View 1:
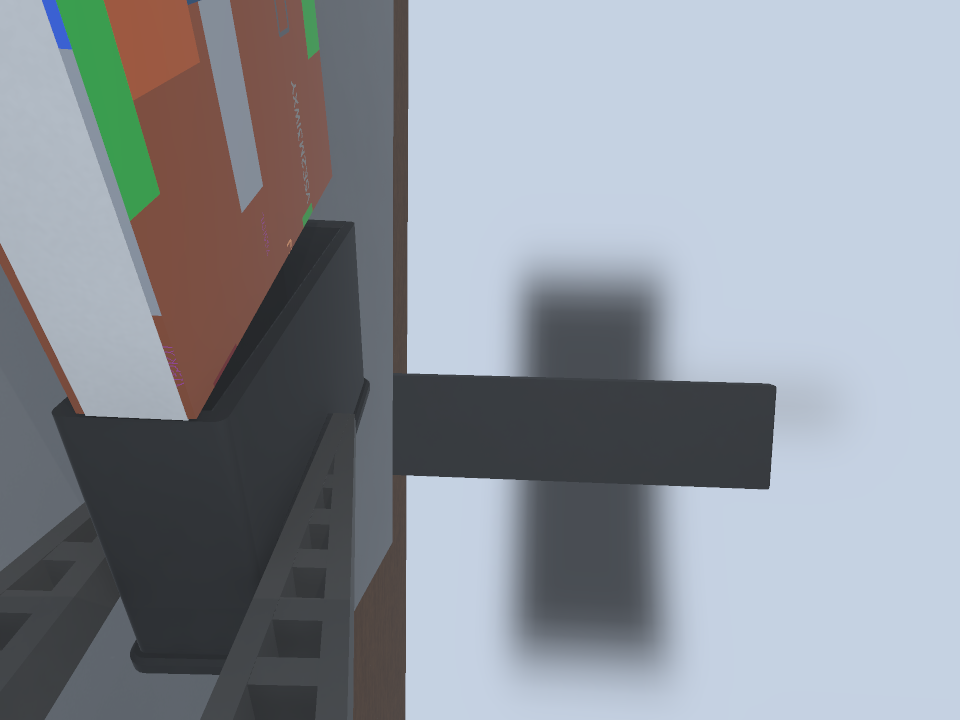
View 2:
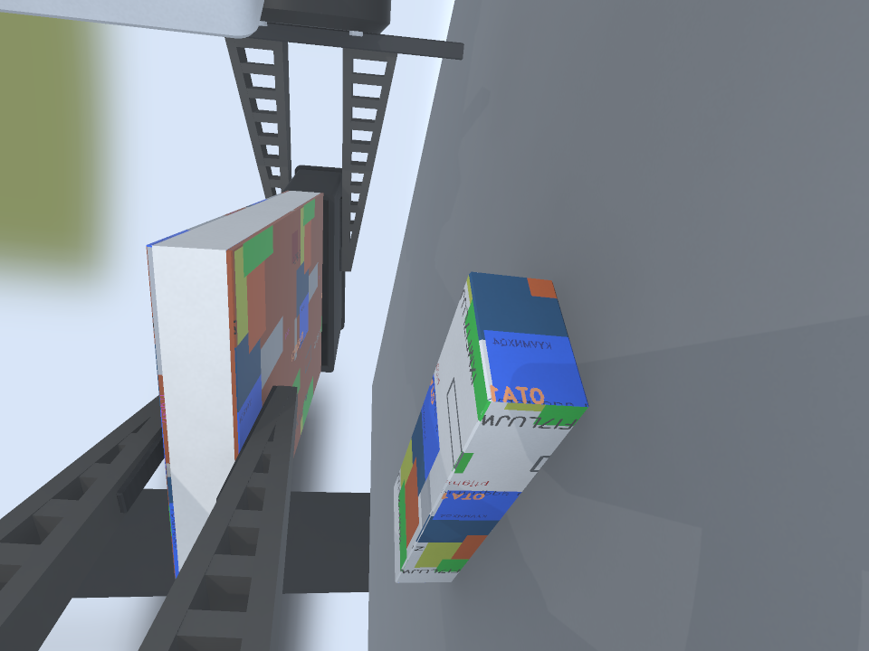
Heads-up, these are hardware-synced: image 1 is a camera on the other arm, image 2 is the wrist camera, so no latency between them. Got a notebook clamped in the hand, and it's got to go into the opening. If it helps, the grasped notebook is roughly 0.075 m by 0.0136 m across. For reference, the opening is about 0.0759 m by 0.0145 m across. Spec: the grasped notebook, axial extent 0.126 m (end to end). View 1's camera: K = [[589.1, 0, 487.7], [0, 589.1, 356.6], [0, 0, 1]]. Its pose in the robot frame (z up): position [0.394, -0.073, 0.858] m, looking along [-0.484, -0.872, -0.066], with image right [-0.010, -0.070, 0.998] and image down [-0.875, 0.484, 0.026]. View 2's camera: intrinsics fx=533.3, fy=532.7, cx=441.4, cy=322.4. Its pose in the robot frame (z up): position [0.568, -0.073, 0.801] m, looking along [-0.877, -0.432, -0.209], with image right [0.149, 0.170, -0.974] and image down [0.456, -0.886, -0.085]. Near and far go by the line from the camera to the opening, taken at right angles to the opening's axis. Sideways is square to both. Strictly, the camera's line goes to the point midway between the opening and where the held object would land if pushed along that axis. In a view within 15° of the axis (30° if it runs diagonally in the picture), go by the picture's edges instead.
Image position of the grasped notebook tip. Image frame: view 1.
(243, 259)
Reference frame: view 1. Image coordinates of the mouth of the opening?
(254, 285)
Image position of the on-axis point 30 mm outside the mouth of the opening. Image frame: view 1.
(226, 102)
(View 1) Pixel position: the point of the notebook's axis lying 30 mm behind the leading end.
(200, 62)
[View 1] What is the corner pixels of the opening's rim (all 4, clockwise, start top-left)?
(87, 402), (277, 221), (340, 224), (209, 406)
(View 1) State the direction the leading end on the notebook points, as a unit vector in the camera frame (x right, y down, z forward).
[-0.06, 0.79, 0.62]
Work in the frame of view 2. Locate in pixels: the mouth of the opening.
(309, 289)
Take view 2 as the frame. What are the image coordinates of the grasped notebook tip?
(305, 285)
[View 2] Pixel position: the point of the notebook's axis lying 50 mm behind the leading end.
(281, 322)
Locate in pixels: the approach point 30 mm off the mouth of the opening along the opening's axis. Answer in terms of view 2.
(298, 321)
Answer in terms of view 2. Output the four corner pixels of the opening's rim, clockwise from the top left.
(288, 199), (326, 202), (327, 366), (294, 365)
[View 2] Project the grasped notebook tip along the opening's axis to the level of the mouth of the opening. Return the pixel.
(307, 279)
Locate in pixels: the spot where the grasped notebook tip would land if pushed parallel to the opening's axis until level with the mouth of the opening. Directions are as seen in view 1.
(249, 295)
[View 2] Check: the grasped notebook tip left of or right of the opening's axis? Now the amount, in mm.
Left, 2 mm
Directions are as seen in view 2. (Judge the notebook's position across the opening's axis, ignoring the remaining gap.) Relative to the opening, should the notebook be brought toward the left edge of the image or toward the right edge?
It should be brought toward the right edge.
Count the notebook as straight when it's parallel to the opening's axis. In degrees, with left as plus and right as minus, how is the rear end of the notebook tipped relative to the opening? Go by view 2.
+3°
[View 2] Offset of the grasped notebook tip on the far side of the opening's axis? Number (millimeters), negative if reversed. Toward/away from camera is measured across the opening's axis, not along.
-4
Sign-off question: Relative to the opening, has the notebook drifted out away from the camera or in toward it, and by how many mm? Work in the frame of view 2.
In toward the camera, 4 mm
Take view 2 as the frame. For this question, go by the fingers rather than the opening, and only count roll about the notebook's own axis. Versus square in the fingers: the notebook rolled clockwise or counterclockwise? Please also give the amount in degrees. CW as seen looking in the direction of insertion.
0°
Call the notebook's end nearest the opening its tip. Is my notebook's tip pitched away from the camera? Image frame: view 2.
Yes.
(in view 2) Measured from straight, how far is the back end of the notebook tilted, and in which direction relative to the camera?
8°, toward the camera
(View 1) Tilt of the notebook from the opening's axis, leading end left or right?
Right
